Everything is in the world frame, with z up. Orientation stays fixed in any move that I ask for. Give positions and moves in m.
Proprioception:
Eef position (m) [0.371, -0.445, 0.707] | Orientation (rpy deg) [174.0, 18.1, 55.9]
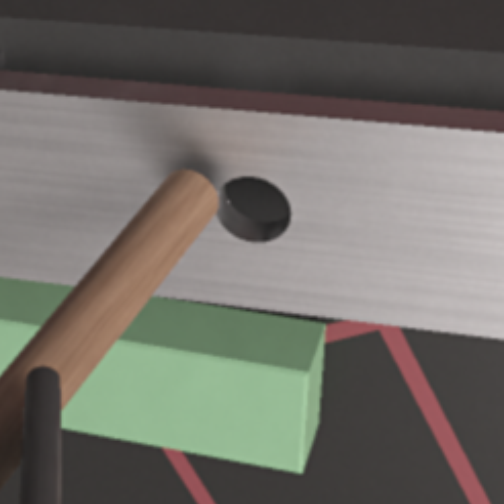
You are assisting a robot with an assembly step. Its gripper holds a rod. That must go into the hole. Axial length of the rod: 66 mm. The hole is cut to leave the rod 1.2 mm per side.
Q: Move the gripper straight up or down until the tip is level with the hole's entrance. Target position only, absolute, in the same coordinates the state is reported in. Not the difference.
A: [0.371, -0.445, 0.705]
